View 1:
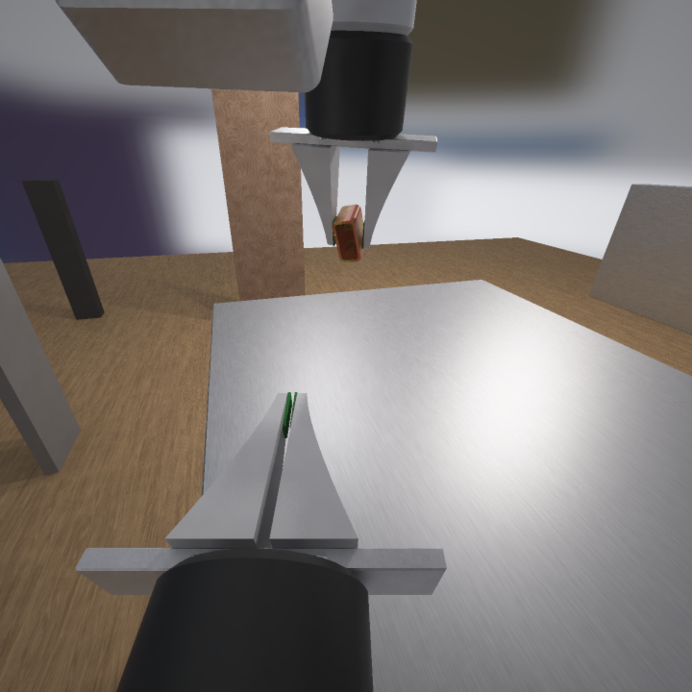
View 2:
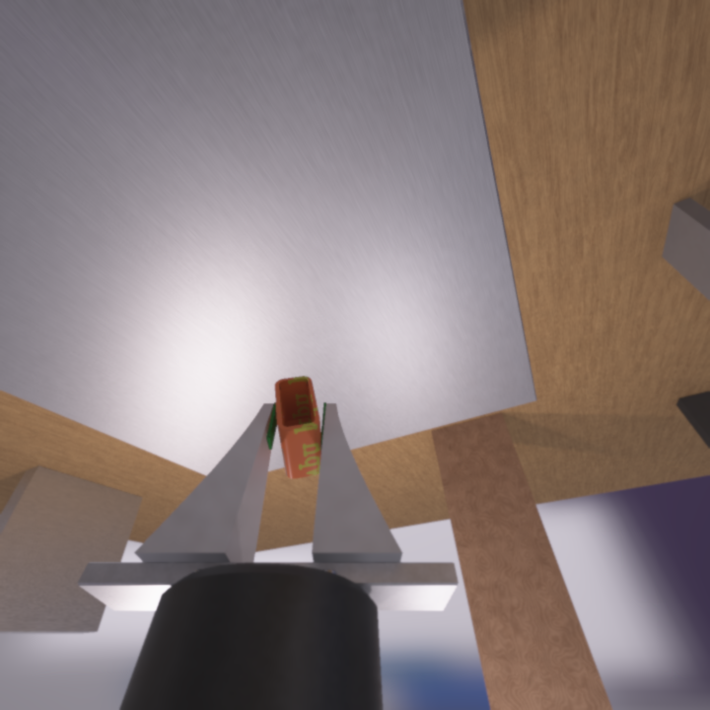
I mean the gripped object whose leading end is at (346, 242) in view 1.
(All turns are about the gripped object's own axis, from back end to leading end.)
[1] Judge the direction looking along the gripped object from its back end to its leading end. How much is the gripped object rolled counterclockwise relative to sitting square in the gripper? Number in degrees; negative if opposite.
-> -13

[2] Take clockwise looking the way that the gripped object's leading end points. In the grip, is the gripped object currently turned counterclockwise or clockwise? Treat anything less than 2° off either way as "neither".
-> Clockwise

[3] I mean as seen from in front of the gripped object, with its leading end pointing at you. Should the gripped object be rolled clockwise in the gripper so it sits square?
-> Yes
